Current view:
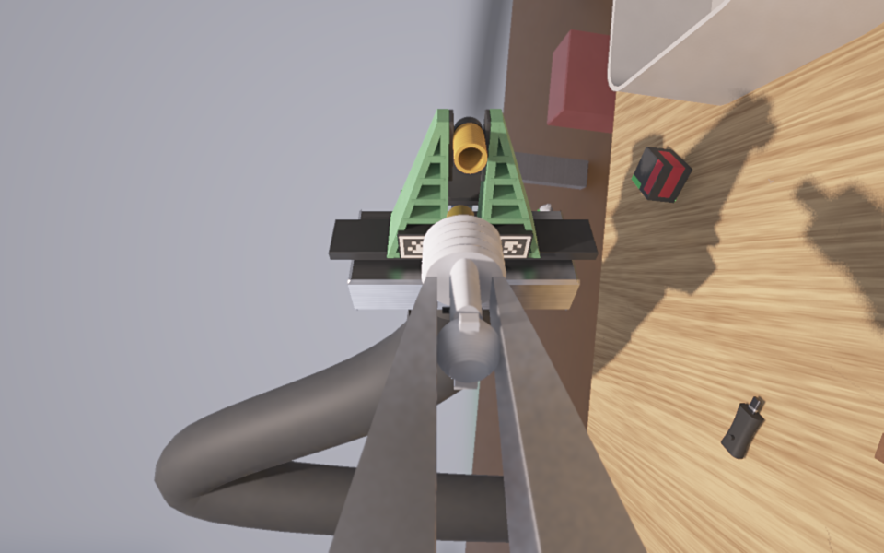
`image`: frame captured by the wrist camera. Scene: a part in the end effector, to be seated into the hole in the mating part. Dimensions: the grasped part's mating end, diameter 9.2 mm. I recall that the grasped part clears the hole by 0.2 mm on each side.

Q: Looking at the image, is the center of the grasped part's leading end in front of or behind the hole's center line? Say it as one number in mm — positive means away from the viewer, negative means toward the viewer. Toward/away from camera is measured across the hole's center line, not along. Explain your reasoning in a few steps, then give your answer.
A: Leading end at (460, 215), hole at (470, 158)
Gap along the axis ≈ 29.3 mm
Pushed straight in, it lands at (457, 169)
Its miss has a component of 9.6 px away from the viewer
Scale that way ≈ 2.36 px/mm
Offset = 9.6 / 2.36 = 4.1 mm
=> 4.1
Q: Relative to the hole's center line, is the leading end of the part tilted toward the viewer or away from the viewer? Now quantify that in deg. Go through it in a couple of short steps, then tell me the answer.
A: If it were straight, the part would be seen about 36° from end-on
It's seen about 36° from end-on
Its back end leans 36 - 36 = 0°
=> 0 deg
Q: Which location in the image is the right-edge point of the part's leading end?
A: (473, 214)
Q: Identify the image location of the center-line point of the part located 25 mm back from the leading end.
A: (463, 267)
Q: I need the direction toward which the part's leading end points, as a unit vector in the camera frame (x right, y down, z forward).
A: [0.00, -0.69, 0.72]
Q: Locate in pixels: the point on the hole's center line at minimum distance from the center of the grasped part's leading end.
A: (475, 204)
